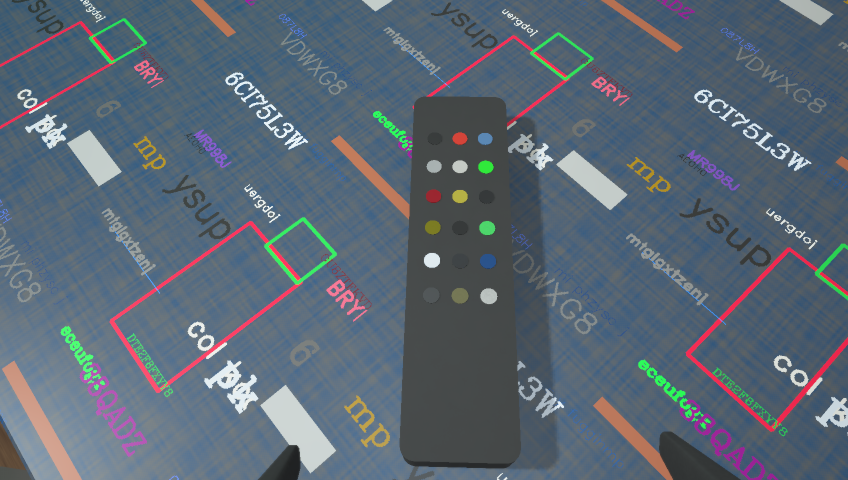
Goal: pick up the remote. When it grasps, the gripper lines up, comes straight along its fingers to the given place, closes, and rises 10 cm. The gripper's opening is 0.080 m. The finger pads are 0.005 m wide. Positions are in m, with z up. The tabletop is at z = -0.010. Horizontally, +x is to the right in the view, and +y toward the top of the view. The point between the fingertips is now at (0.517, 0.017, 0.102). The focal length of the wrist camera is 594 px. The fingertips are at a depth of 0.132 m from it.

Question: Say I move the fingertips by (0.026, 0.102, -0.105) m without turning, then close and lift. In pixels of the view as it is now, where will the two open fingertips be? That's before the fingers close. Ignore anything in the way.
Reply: (424, 248) and (599, 241)

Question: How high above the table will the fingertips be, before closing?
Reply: 0.006 m

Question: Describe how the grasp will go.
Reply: A finger hits the remote on the way in.

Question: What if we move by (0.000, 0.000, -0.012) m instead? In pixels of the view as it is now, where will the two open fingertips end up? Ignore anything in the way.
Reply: (310, 461) and (642, 449)

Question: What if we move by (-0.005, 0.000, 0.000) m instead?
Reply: (275, 455) and (634, 442)

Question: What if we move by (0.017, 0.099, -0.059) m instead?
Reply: (399, 201) and (607, 194)

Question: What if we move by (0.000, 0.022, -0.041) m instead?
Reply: (335, 395) and (601, 385)

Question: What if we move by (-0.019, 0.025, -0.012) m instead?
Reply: (246, 359) and (554, 348)
